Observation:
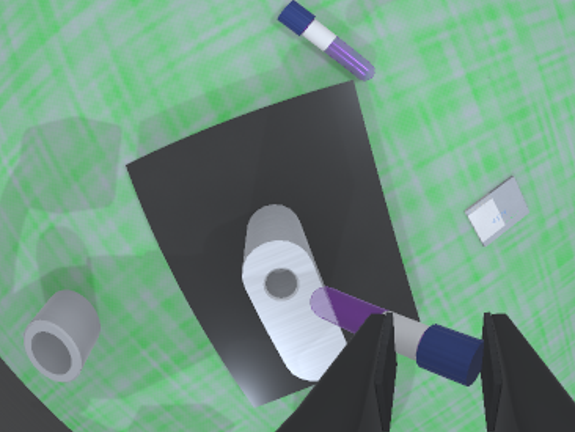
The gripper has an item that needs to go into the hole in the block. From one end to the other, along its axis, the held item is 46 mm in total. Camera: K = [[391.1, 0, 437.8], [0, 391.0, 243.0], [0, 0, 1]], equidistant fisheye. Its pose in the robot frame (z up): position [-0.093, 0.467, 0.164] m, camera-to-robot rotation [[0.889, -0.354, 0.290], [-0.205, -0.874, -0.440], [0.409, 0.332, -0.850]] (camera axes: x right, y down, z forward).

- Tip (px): (315,297)
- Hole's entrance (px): (281,284)
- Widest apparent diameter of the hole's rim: 32 px
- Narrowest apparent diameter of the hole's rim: 29 px
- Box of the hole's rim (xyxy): [265, 269, 297, 299]
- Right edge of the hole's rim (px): (297,281)
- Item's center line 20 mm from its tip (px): (376,324)
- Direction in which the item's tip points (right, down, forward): [-0.87, -0.23, 0.44]
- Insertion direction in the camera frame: [-0.41, -0.33, 0.85]
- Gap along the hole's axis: 17.2 mm
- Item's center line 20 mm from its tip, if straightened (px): (328,339)
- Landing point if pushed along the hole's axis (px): (307,271)
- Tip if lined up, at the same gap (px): (285,313)
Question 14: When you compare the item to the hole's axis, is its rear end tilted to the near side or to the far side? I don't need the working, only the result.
Far side
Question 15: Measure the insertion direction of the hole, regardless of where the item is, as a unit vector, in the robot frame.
[0.00, 0.00, -1.00]
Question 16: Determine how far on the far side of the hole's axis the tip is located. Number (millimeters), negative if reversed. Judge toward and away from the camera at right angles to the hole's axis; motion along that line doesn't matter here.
-2.6
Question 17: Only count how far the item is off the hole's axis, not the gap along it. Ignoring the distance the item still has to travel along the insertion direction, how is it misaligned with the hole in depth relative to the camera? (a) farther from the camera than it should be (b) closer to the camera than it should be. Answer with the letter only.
b
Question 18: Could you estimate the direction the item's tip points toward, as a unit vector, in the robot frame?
[-0.56, 0.19, -0.80]
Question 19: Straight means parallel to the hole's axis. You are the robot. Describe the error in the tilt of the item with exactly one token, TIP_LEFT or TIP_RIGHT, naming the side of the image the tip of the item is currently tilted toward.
TIP_LEFT
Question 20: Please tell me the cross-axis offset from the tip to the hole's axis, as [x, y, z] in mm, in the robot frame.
[-8.8, -1.0, 0.0]
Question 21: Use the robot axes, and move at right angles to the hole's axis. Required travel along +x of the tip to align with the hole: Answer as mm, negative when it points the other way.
-8.8
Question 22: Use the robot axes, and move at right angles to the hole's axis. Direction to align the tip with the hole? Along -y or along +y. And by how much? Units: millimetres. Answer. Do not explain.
-y, 1.0 mm
